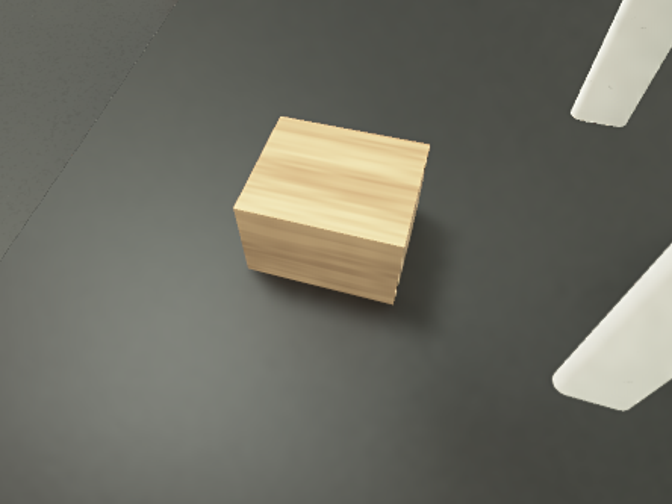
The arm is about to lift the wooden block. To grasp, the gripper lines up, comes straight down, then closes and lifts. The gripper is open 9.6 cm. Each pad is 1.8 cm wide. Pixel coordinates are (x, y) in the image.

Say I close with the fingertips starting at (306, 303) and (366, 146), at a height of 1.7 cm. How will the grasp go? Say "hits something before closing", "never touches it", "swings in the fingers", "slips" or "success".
success
